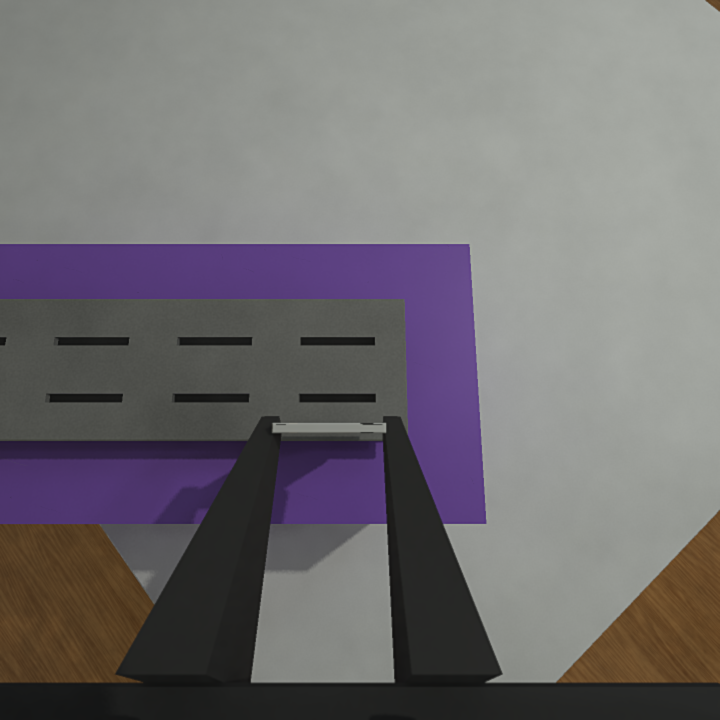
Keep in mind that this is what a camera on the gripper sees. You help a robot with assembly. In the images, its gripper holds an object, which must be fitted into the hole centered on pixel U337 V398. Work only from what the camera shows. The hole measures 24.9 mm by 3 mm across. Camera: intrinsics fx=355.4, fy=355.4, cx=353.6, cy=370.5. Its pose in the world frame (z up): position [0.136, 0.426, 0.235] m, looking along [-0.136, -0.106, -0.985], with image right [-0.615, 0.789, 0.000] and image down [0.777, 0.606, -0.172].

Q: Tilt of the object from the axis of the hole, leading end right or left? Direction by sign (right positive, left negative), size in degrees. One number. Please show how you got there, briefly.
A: Leading end at [336, 429]
30 mm back along its center line: [329, 428]
If it were straight, that would be at [329, 428]
The difference has a component of 0.0 px left
At about 4.63 px/mm, that's 0.0 / 4.63 = 0.0 mm
Its top leans asin(0.0 / 30) = 0° that way
So: 0
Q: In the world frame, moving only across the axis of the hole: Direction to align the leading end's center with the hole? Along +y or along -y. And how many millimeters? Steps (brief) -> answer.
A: Move right ≈ -0.2 mm, along [-0.61, 0.79, 0.00]
Move down in the image ≈ -10.0 mm, along [0.79, 0.61, 0.00]
y: -0.2 × 0.79 + -10.0 × 0.61 = -6.3 mm
So: -y, 6.3 mm
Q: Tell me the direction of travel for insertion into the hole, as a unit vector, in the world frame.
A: [0.00, 0.00, -1.00]
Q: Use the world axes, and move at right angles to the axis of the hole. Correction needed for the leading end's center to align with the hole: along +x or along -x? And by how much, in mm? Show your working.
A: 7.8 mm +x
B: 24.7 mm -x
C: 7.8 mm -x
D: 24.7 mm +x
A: Move right ≈ -0.2 mm, along [-0.61, 0.79, 0.00]
Move down in the image ≈ -10.0 mm, along [0.79, 0.61, 0.00]
x: -0.2 × -0.61 + -10.0 × 0.79 = -7.8 mm
So: C
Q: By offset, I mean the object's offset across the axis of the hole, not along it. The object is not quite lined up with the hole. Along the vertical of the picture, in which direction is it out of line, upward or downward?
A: Downward
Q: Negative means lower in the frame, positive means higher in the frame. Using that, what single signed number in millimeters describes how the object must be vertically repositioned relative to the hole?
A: +10.0 mm
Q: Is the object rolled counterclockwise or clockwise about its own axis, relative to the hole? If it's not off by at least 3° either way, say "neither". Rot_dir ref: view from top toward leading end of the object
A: neither
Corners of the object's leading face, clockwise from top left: [296, 425], [376, 425], [376, 433], [296, 433]
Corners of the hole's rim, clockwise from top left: [298, 393], [375, 393], [375, 402], [298, 402]
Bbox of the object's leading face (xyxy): [296, 425, 376, 433]
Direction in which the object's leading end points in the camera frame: [0.00, 0.17, 0.99]
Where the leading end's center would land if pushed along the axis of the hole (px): [337, 429]
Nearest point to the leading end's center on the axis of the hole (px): [336, 395]
